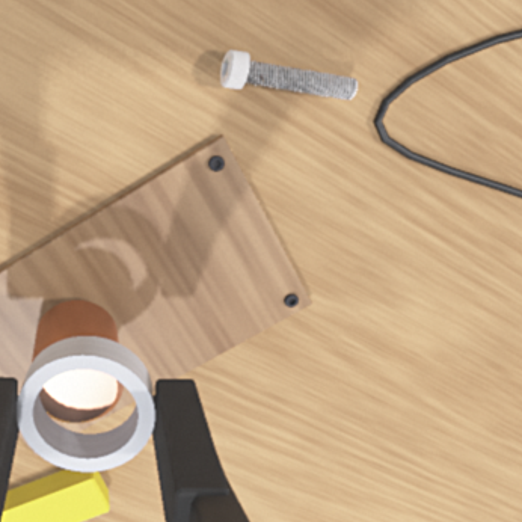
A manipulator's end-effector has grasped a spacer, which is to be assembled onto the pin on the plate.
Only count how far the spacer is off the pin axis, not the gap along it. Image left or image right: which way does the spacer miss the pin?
Image right
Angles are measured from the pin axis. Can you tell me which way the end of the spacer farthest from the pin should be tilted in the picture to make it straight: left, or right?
Right
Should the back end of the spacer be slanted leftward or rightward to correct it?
It should be slanted rightward.
